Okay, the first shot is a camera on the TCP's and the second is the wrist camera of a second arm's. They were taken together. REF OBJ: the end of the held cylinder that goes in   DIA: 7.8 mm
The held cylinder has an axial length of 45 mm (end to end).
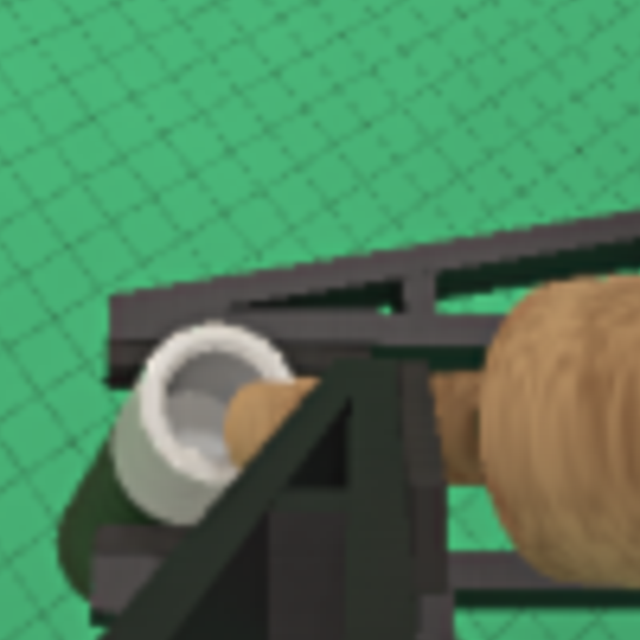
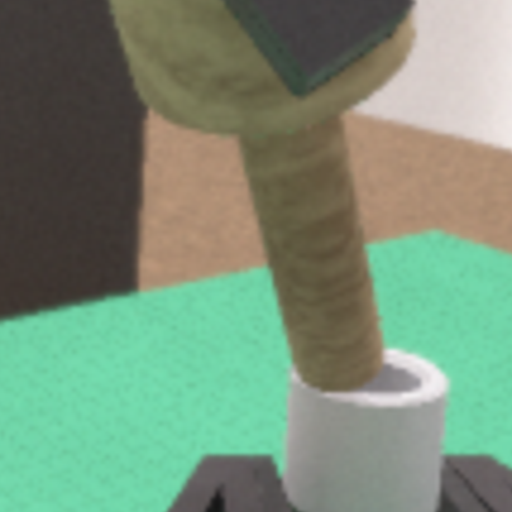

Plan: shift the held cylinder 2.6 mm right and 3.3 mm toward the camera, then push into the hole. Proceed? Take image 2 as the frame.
No. That move goes the wrong way. Swing the held cylinder's tail end 10° right and 30° away from the camera, pivoting on its tip. Move the held cylinder 2.6 mm right and 3.3 mm away from the camera. Then push it straight in.
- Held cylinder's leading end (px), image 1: (261,430)
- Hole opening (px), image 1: (221,400)
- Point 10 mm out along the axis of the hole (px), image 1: (254,353)
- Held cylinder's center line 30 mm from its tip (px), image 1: (550,428)
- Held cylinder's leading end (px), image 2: (338,356)
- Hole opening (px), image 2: (368,370)
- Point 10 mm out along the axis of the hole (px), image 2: (376,259)
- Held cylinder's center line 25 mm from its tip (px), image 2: (288,125)
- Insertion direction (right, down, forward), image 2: [-0.04, 0.99, 0.16]
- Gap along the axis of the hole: 2.2 mm
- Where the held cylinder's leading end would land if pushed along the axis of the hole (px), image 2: (337,380)
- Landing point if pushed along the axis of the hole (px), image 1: (254,439)
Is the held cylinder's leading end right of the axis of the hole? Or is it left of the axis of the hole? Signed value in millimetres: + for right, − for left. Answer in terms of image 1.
2.9
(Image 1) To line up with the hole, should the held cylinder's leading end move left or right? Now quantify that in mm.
Left, 2.9 mm
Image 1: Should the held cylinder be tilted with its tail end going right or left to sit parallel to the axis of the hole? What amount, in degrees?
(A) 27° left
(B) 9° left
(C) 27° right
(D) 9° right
A
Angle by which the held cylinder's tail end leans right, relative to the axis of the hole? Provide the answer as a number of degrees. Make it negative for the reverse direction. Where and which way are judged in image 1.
27
